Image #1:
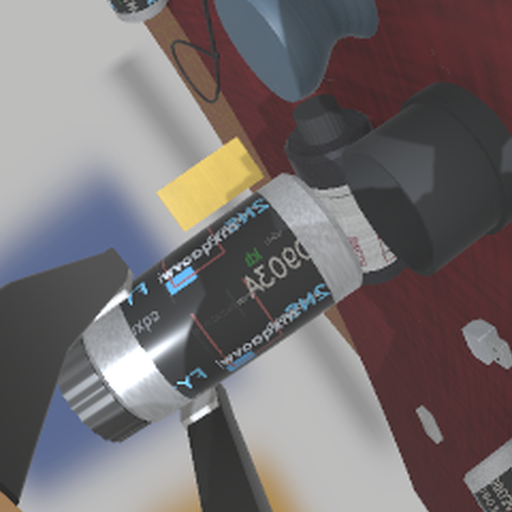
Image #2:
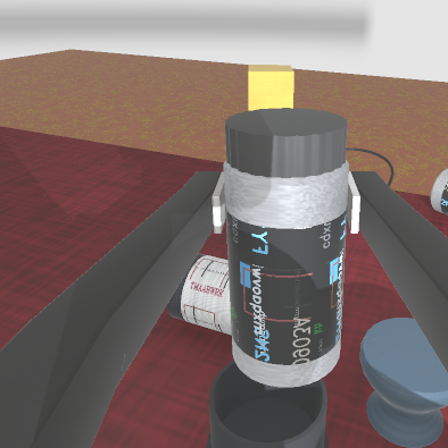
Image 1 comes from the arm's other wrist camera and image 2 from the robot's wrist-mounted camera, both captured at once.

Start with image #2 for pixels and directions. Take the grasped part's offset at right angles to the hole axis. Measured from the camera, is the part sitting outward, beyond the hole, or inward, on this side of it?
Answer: Outward
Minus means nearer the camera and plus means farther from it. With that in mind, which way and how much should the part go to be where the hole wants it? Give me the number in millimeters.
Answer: -3.1 mm
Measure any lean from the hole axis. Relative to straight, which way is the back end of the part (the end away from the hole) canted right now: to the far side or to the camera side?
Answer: Far side
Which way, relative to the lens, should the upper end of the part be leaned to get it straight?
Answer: Toward the lens
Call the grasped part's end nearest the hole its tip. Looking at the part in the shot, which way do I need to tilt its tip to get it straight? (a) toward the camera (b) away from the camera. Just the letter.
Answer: b
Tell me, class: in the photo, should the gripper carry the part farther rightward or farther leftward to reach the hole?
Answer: It should carry it farther leftward.
